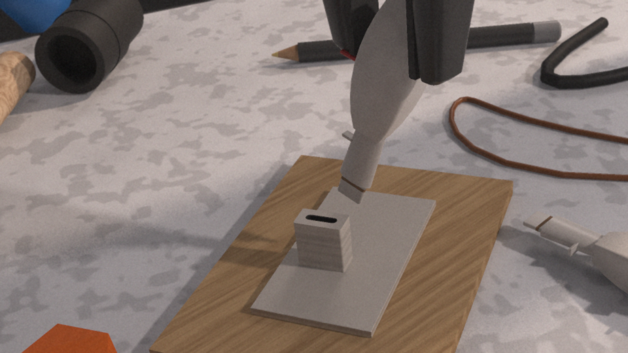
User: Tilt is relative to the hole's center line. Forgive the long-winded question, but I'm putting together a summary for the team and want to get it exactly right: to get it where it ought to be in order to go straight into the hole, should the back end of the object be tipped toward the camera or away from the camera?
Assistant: Away

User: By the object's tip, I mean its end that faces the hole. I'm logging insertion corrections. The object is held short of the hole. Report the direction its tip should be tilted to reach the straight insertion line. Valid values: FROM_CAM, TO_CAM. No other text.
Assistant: TO_CAM

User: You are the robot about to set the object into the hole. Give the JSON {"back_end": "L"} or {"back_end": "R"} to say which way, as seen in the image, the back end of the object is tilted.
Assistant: {"back_end": "R"}

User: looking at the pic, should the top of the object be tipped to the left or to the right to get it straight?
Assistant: left

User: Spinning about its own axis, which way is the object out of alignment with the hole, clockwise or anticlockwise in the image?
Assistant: It's out clockwise.

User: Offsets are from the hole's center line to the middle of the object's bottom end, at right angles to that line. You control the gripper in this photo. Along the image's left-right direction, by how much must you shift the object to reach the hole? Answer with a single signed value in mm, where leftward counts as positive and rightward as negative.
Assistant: +8.2 mm

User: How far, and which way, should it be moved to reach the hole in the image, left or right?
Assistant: 8.2 mm left

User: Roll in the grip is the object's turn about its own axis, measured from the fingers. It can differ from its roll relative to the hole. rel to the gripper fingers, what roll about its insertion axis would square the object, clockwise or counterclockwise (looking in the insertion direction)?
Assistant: clockwise

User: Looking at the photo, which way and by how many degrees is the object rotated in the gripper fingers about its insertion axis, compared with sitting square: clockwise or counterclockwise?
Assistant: counterclockwise, 17.1°

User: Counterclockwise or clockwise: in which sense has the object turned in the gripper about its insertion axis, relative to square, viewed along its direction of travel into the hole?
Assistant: Counterclockwise

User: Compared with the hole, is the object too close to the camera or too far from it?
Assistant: Too far

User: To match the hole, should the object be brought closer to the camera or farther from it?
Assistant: Closer
